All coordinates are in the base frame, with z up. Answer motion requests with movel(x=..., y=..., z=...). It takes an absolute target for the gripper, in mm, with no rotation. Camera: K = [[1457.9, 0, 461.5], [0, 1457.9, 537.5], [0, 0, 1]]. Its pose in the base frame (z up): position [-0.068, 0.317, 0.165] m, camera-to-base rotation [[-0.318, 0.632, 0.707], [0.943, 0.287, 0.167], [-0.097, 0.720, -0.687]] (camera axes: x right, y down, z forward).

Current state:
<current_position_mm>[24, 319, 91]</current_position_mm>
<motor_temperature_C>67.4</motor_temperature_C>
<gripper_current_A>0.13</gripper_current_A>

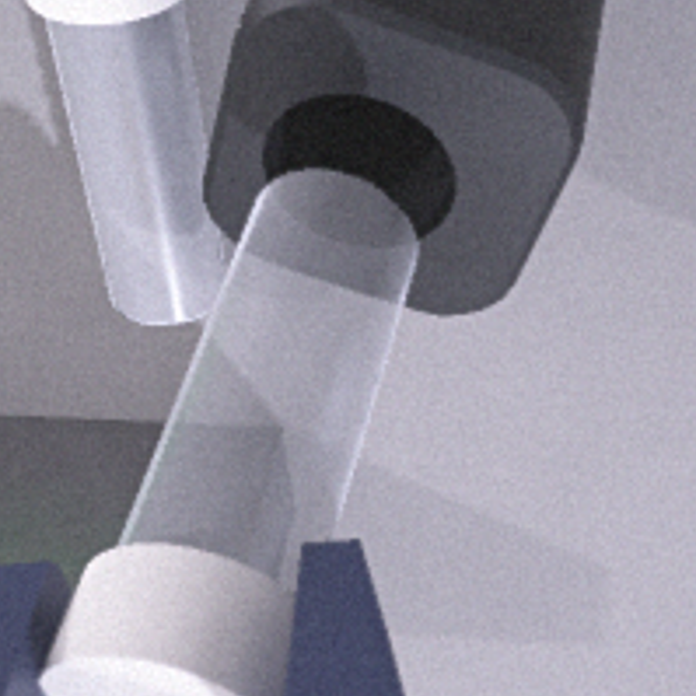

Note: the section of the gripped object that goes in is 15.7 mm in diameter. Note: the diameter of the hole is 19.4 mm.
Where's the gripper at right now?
[24, 319, 91]
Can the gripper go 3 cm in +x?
movel(x=54, y=319, z=91)
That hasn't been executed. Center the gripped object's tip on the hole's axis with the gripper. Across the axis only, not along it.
movel(x=26, y=320, z=91)
